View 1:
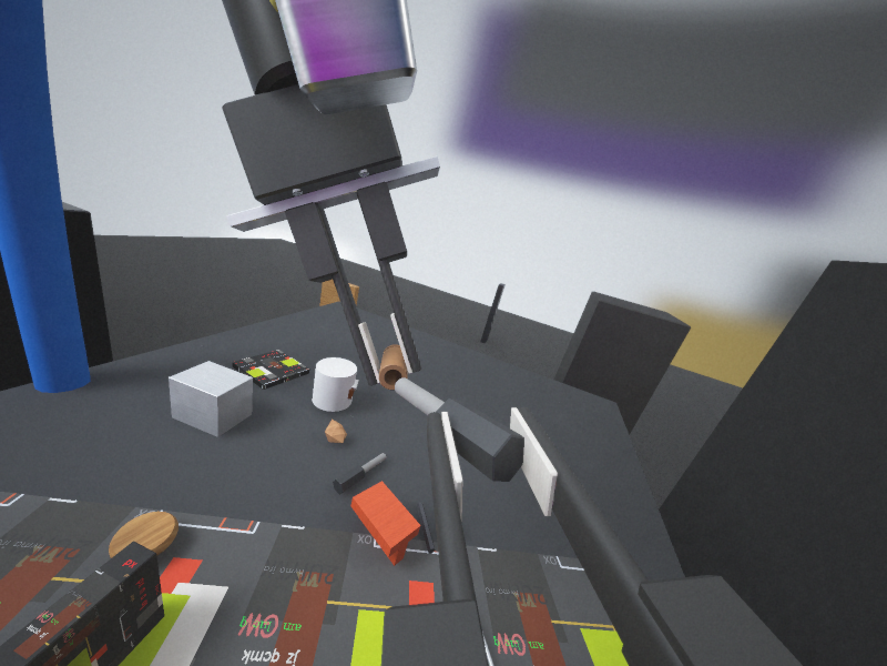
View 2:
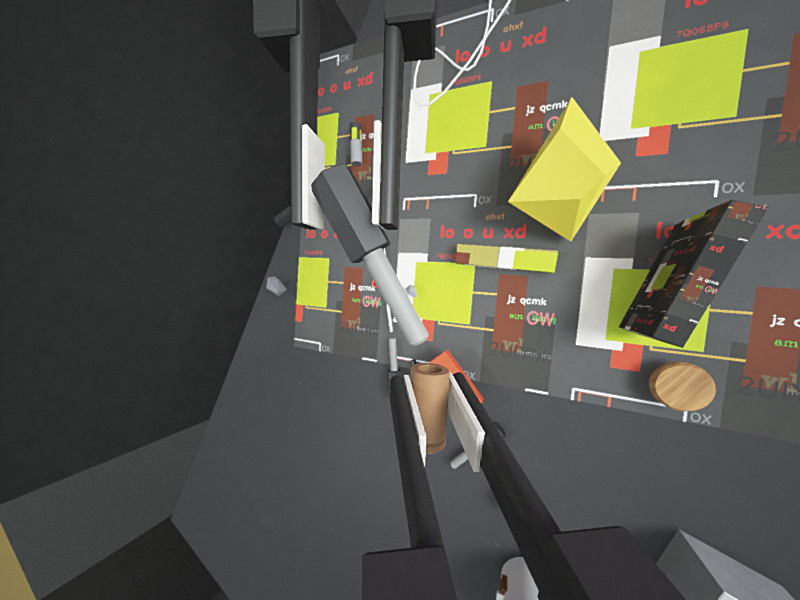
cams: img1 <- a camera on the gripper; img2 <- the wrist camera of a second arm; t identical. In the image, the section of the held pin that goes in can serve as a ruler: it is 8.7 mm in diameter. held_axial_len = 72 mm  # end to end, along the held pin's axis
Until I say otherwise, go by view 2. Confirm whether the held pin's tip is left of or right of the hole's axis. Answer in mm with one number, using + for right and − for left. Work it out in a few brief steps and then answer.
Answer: Tip at (420, 341), hole at (430, 368)
Gap along the axis ≈ 10.9 mm
Pushed straight in, it lands at (419, 368)
Its miss has a component of 11.0 px left
Scale that way ≈ 2.52 px/mm
Offset = 11.0 / 2.52 = 4.4 mm
Final answer: -4.4
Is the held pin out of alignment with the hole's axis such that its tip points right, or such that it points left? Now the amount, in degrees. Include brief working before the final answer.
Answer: Tip at (420, 341)
50 mm back along its center line: (358, 229)
If it were straight, that would be at (426, 211)
The difference has a component of 66.1 px left
At about 2.6 px/mm, that's 66.1 / 2.6 = 25.4 mm
Its back end leans asin(25.4 / 50) = 31° that way, so its tip points right
Final answer: 31° right
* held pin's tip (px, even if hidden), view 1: (400, 385)
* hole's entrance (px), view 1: (393, 377)
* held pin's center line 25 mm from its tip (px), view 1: (428, 404)
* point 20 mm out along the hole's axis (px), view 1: (391, 396)
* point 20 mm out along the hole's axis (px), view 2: (432, 319)
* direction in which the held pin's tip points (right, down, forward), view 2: [0.48, 0.87, 0.06]
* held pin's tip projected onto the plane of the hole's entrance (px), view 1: (401, 375)
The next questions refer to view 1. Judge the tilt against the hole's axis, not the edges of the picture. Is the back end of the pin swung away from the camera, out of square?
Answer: No
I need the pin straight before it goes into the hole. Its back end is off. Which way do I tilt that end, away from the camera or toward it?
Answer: Away from the camera.
